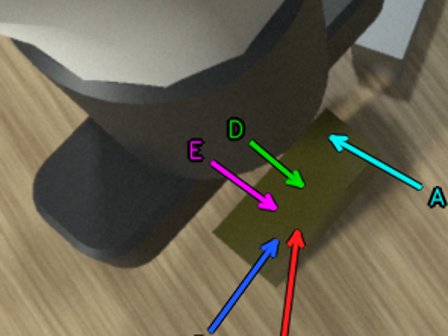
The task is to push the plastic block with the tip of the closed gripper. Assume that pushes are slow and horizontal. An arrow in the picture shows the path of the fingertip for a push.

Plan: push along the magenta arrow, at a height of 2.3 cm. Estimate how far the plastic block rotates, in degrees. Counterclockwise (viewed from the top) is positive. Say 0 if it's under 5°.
11
